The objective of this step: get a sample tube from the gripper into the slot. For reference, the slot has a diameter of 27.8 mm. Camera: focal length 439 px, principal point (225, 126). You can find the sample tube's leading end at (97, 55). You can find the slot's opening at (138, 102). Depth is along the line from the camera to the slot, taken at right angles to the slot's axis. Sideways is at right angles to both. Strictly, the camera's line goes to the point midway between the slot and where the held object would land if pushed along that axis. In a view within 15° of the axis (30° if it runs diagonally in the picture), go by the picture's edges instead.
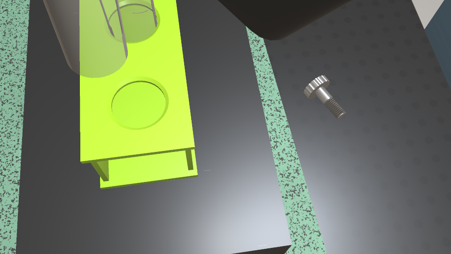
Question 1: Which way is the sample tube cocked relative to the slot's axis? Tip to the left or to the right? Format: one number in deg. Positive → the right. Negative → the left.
-4.0

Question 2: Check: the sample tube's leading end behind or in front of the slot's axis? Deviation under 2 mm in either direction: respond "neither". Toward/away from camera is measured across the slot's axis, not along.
Behind

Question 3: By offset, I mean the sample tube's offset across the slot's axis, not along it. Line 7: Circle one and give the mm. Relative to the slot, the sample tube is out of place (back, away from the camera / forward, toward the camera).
Back, away from the camera, 11.9 mm

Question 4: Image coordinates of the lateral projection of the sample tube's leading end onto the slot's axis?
(127, 68)

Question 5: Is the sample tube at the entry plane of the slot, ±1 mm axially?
No

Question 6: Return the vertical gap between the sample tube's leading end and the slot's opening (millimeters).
31.0

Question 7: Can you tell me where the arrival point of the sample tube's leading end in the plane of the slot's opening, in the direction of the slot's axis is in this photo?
(112, 90)

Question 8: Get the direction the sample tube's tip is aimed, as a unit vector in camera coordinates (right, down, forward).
[-0.06, 0.51, 0.86]
